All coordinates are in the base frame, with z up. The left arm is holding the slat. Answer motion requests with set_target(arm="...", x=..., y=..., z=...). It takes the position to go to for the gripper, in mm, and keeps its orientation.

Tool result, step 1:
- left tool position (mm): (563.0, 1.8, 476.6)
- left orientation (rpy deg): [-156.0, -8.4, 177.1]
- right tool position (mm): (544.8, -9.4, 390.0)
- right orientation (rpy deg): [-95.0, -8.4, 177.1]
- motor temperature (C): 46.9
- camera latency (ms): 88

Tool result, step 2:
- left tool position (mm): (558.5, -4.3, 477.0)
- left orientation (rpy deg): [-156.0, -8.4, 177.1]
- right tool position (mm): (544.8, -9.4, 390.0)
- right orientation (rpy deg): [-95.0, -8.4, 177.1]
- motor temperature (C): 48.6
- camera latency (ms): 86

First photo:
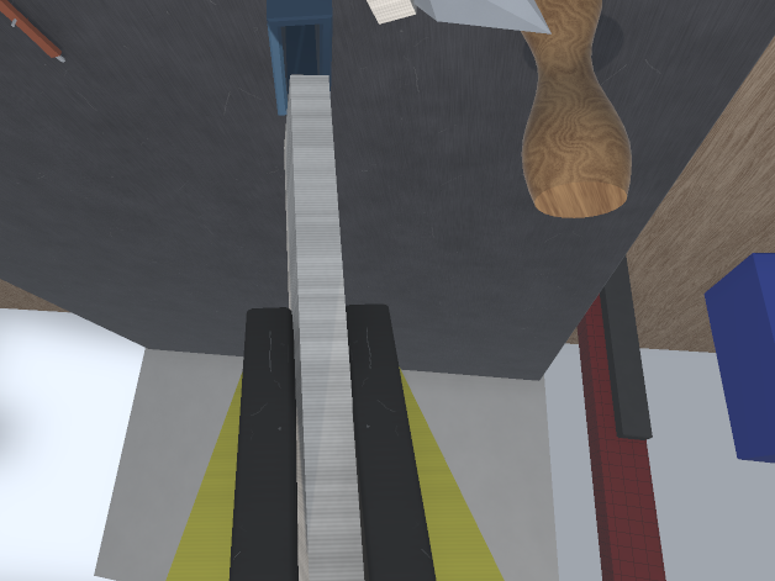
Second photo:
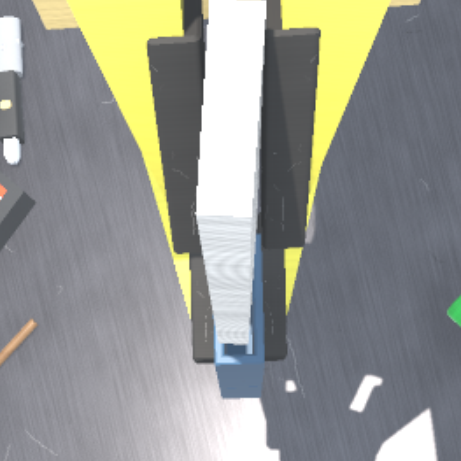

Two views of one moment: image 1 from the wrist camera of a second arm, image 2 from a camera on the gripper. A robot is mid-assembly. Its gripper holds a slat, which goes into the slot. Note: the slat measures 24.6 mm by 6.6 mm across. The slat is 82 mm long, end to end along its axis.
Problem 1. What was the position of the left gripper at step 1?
(563.0, 1.8, 476.6)
